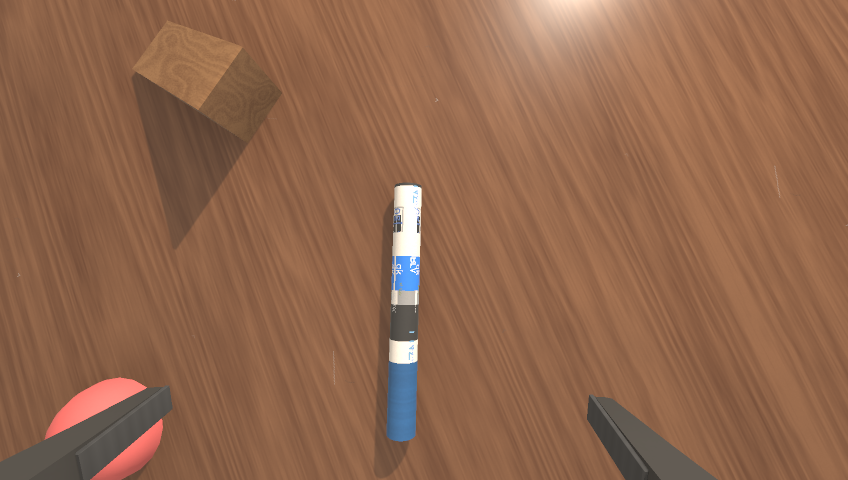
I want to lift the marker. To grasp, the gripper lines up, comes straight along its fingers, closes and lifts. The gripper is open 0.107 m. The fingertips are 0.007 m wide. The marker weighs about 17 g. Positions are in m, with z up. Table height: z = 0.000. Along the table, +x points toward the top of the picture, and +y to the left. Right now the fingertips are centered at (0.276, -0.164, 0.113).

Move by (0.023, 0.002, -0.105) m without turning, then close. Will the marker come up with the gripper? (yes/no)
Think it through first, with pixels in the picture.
Open fingertips: (314, 288) and (498, 290)
Their height above the table: 0.008 m
Way in: clear.
The fingers overlap it by 0.010 m from their tips.
Width at the pads: 0.015 m
Once gripped, the pads press on it head-on.
Weight: about 17 g
Center of mass: (404, 306)
The pads can hold that.
Answer: yes

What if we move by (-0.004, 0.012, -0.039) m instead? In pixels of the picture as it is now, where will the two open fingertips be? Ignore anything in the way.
(221, 368) and (507, 374)

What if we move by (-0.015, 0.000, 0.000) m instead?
(167, 456) and (590, 469)

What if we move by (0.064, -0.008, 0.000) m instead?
(214, 158) and (606, 156)

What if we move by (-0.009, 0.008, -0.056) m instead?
(256, 368) and (508, 373)

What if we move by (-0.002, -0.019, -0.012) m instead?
(266, 388) and (635, 396)

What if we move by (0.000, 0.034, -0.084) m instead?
(236, 334) and (444, 337)

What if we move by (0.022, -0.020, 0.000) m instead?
(249, 312) and (662, 317)

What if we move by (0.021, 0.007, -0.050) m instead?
(254, 299) and (512, 302)
